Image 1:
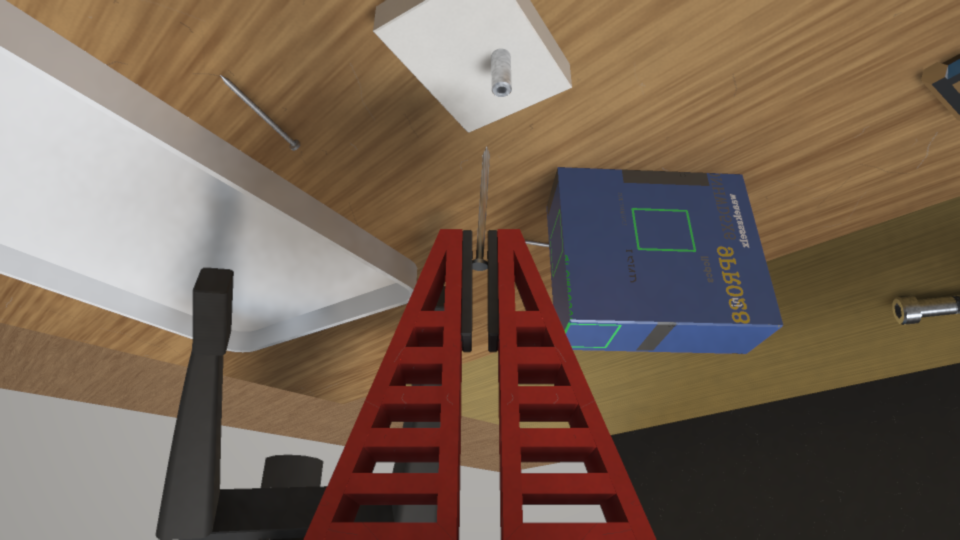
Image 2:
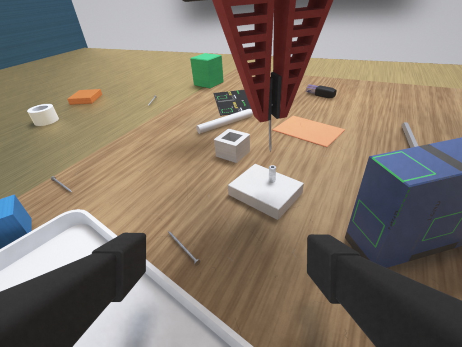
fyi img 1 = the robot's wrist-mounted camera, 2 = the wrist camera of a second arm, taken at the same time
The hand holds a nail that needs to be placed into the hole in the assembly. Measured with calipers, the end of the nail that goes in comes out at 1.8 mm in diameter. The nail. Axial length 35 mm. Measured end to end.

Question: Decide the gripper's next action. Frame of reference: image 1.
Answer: Swing the nail's rear end 3.2° right, pivoting on its leading end. Shift the nail 4 mm right and 3 mm closer to the camera. Then guide it straight in.
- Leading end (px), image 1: (486, 146)
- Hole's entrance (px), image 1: (501, 90)
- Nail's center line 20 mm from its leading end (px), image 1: (482, 211)
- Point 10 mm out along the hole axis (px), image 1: (502, 118)
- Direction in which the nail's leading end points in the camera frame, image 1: [0.06, -0.88, 0.47]
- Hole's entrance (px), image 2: (272, 167)
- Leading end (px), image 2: (270, 151)
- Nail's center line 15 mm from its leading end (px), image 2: (270, 133)
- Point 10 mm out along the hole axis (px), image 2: (273, 155)
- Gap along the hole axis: 16 mm
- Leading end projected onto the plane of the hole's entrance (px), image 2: (269, 170)
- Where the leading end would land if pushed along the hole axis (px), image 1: (486, 100)
